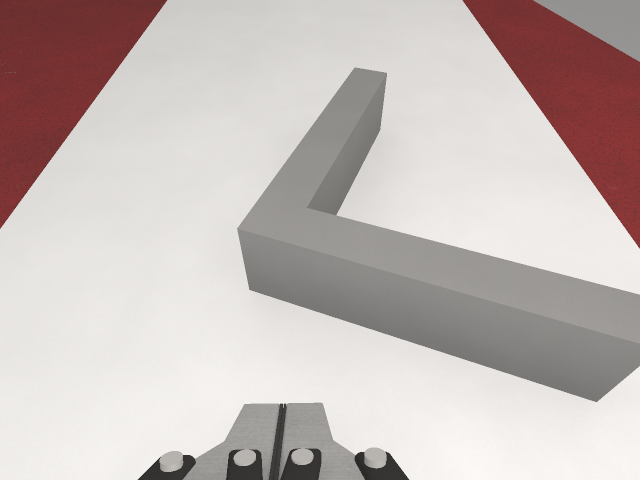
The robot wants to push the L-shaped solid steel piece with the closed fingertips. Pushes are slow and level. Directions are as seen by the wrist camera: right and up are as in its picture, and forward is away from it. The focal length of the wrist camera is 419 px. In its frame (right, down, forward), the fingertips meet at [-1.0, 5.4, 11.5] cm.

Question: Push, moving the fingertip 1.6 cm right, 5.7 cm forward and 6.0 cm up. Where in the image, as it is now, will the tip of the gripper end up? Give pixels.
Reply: [336, 226]

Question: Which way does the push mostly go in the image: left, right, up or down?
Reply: up

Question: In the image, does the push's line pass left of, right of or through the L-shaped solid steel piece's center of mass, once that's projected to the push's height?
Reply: Left of it

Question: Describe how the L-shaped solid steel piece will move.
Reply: It slides, and turns clockwise by about 5° (seen from above).
